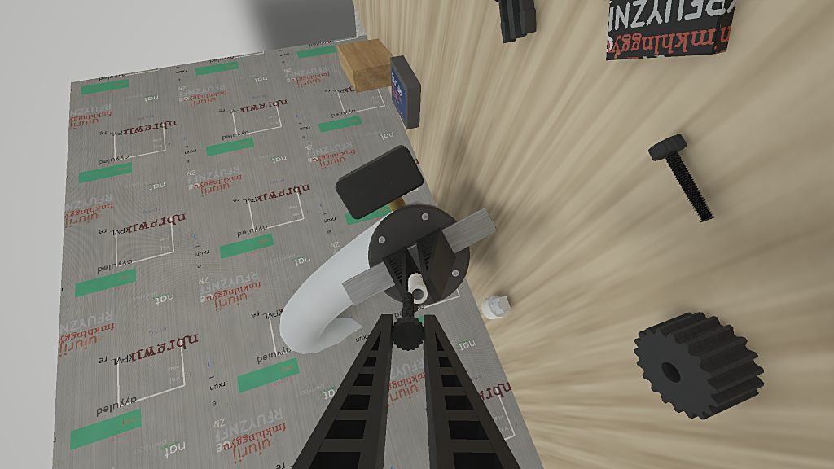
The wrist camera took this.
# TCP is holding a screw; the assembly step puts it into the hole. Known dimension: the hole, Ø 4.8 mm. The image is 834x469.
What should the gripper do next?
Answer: Tilt the screw's rear end 9.6° up in the image, pivoting on its leading end. Shift the screw 4 mm right and 2 mm down in the image. Then guide it straight in.
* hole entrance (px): [417, 294]
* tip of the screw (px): [408, 297]
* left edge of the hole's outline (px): [411, 294]
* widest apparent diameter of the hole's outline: 12 px
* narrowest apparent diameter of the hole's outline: 12 px
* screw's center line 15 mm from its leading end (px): [408, 316]
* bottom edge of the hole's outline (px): [417, 300]
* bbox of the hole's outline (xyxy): [411, 288, 423, 300]
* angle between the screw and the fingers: 0.0°
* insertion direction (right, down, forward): [-0.01, -0.08, 1.00]
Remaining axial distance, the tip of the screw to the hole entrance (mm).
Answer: Hard to tell when looking along the axis: probably 4 to 20 mm. A look from the side would help.
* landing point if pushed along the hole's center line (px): [408, 288]
